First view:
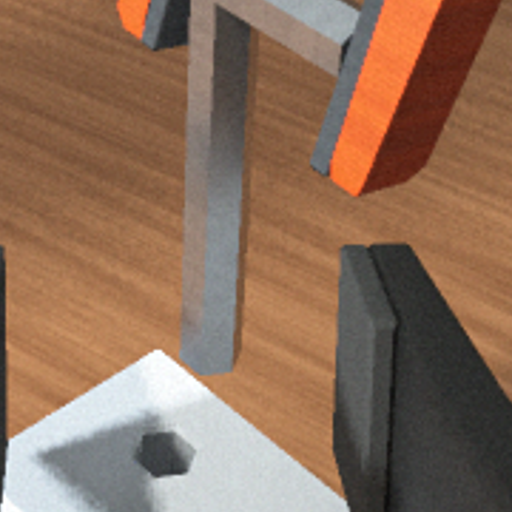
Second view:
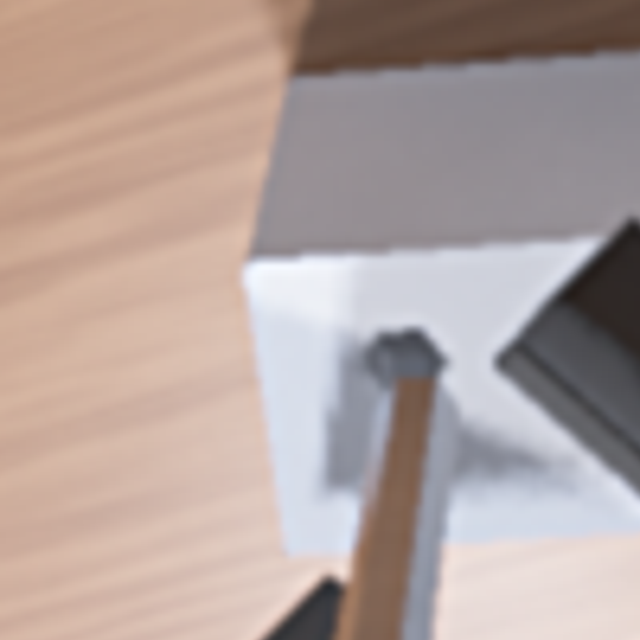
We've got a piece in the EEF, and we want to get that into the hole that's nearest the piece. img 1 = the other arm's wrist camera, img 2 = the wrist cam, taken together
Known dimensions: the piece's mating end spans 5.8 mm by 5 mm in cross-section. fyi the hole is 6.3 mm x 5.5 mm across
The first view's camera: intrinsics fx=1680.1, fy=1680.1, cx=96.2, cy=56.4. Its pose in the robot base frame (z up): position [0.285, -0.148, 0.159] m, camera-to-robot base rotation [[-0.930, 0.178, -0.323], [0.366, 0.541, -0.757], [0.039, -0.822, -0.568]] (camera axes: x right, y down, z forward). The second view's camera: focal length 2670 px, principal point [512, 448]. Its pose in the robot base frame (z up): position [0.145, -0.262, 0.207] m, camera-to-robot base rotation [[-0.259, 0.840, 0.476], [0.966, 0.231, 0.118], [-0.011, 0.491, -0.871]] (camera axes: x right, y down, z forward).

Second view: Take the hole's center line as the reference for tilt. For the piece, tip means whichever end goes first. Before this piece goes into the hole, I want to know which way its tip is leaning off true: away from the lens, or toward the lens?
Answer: Toward the lens

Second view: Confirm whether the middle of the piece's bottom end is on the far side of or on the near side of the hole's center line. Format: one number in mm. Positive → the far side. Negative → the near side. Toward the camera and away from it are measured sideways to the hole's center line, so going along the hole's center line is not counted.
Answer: -3.2
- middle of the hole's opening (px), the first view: [165, 450]
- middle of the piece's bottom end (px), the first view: [210, 357]
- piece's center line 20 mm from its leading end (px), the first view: [217, 188]
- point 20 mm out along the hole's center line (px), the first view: [179, 296]
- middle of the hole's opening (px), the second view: [405, 365]
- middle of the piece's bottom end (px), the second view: [419, 406]
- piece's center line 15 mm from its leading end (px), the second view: [401, 526]
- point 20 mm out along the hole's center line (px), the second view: [391, 505]
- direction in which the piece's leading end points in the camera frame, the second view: [0.04, -0.52, 0.85]
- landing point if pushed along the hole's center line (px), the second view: [426, 326]
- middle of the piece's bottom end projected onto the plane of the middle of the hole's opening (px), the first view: [200, 447]
